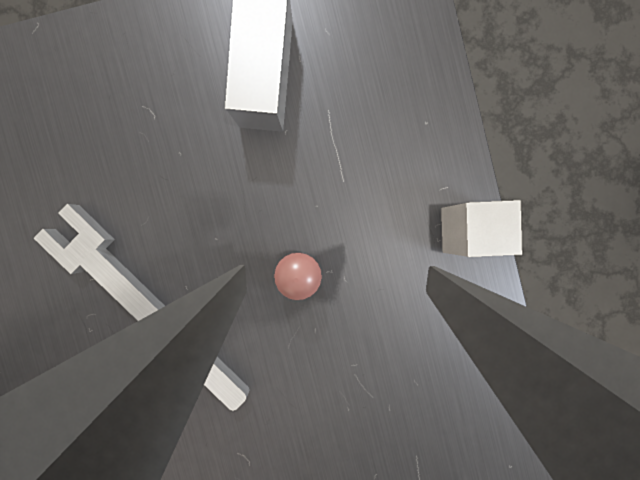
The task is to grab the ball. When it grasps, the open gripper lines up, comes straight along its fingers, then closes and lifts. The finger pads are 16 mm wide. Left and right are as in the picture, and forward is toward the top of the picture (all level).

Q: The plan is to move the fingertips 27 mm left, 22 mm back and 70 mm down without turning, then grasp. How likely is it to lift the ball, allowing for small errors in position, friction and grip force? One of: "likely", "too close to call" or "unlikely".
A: unlikely
